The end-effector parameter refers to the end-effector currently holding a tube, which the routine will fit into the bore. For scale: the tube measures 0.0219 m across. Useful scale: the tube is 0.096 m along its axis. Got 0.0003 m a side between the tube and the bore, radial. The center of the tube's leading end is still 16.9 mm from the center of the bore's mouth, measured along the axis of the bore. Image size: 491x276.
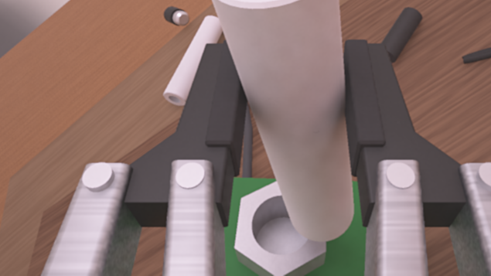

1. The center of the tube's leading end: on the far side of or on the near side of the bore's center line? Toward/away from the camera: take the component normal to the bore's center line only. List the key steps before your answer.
Tip at (321, 208), bore at (281, 223)
Gap along the axis ≈ 16.9 mm
Pushed straight in, it lands at (319, 228)
Its miss has a component of 4.0 px to the near side
Scale that way ≈ 2.69 px/mm
Offset = 4.0 / 2.69 = 1.5 mm
Final answer: near side
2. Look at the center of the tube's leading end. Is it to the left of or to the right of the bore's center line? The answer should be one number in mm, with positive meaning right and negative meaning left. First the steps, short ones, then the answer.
Tip at (321, 208), bore at (281, 223)
Gap along the axis ≈ 16.9 mm
Pushed straight in, it lands at (319, 228)
Its miss has a component of 37.6 px right
Scale that way ≈ 2.71 px/mm
Offset = 37.6 / 2.71 = 13.9 mm
Final answer: 13.9
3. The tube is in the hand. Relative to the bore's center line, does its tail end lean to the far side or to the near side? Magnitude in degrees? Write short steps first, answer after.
Tip at (321, 208)
50 mm back along its center line: (303, 123)
If it were straight, that would be at (330, 119)
The difference has a component of 3.1 px to the near side
At about 3.27 px/mm, that's 3.1 / 3.27 = 0.9 mm
Its tail end leans asin(0.9 / 50) = 1° that way, so its tip points to the far side
Final answer: near side, 1 degree
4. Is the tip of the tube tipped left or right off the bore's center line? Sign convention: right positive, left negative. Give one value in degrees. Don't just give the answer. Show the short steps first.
Tip at (321, 208)
50 mm back along its center line: (303, 123)
If it were straight, that would be at (330, 119)
The difference has a component of 27.3 px left
At about 4.03 px/mm, that's 27.3 / 4.03 = 6.8 mm
Its tail end leans asin(6.8 / 50) = 8° that way, so its tip points right
Final answer: 8
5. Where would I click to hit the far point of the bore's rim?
(283, 195)
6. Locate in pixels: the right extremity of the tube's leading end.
(353, 207)
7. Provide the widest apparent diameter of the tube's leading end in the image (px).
64 px
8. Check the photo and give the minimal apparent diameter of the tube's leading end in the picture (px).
62 px
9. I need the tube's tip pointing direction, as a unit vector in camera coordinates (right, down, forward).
[0.14, 0.68, 0.72]
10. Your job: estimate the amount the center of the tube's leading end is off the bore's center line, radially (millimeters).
14.0 mm
